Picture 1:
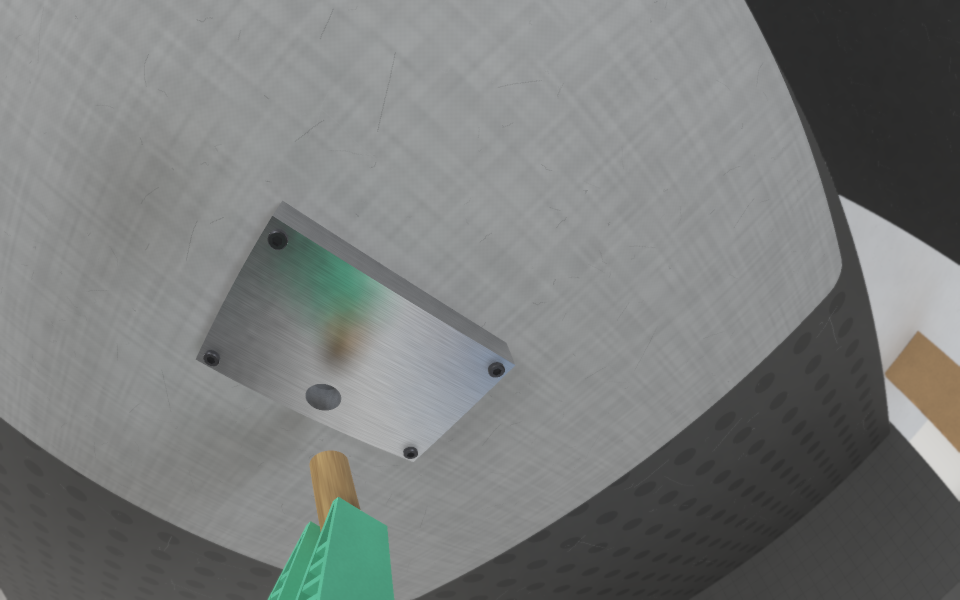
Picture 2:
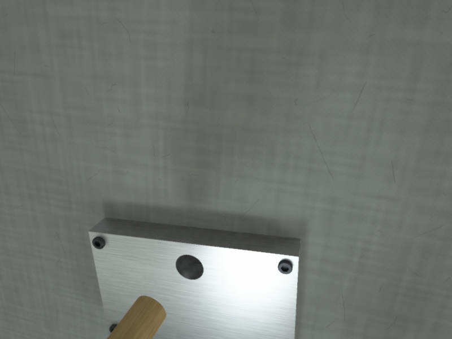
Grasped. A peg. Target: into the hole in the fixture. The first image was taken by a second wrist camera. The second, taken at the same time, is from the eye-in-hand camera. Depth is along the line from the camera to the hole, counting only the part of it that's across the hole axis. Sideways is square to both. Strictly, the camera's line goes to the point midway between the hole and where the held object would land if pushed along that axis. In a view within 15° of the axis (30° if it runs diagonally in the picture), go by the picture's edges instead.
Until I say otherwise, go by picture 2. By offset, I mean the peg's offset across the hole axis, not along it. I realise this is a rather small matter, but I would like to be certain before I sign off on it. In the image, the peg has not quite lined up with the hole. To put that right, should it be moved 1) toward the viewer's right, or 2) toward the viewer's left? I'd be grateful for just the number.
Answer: 1
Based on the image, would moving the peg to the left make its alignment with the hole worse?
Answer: Yes
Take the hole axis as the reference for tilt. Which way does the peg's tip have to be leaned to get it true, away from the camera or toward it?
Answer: Away
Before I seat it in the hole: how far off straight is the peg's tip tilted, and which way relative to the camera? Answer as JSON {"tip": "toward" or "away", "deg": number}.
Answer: {"tip": "toward", "deg": 11.0}
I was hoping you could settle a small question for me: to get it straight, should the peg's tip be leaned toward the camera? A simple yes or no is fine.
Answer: No
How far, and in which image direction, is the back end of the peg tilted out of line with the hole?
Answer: 3.3° to the left
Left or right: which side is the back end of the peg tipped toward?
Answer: Left
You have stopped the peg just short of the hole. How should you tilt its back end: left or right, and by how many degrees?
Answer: Right, 3.3°
